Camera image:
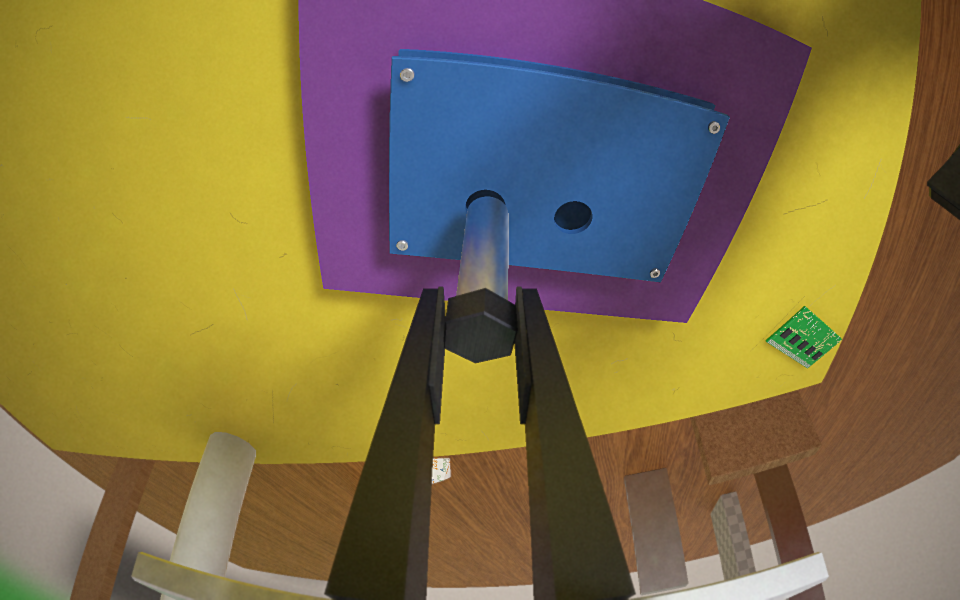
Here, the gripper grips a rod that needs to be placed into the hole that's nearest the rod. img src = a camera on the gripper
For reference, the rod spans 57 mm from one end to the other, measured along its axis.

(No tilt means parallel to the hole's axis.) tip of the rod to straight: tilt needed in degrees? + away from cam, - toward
+2°

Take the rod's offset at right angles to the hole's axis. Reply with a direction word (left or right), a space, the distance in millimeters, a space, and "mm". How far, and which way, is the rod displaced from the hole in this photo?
right 0.8 mm

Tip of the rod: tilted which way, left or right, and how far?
2° to the right

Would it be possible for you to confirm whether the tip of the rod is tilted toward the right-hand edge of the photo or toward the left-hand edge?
It is tilted toward the right-hand edge.

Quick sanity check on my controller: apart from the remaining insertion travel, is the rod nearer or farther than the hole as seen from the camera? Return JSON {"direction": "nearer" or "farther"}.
{"direction": "nearer"}
